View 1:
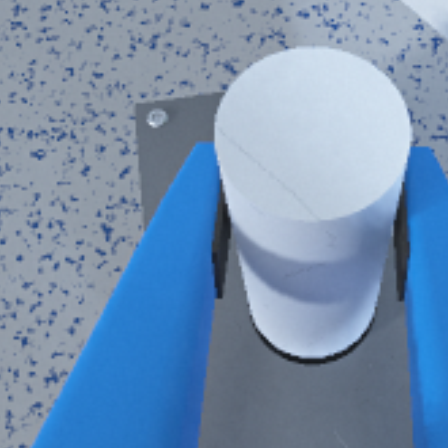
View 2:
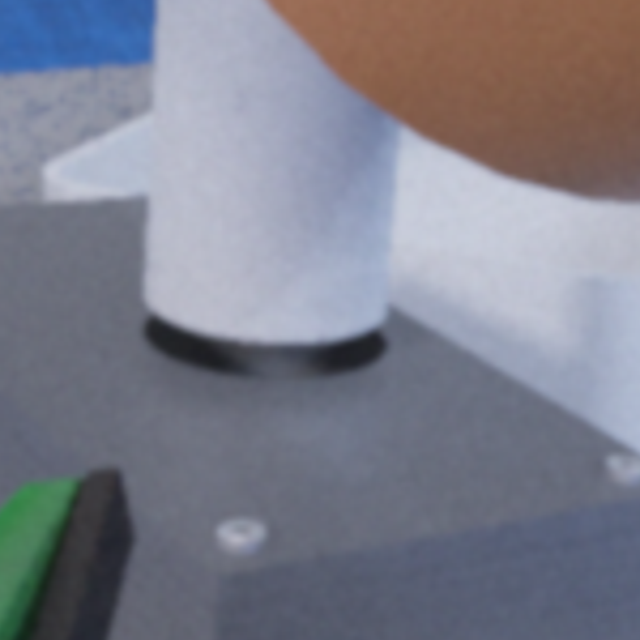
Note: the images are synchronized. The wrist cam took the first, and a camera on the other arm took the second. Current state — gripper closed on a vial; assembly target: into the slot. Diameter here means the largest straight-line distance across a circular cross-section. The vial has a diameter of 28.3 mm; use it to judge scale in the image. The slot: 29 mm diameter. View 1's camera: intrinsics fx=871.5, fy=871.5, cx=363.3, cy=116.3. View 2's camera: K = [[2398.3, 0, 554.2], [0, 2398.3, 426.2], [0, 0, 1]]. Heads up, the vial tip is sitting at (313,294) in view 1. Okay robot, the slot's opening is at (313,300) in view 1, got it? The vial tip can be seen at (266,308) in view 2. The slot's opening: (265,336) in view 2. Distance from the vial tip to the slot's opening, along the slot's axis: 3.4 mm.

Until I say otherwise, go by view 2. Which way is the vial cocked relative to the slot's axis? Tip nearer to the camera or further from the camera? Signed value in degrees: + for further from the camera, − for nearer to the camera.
0
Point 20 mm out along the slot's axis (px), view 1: (313,271)
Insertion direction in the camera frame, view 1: [-0.05, 0.48, 0.88]
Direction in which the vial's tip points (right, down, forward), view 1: [-0.05, 0.48, 0.88]
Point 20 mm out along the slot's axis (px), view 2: (276,173)
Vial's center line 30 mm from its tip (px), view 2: (281,58)
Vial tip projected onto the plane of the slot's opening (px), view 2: (264,335)
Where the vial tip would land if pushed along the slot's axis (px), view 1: (313,298)
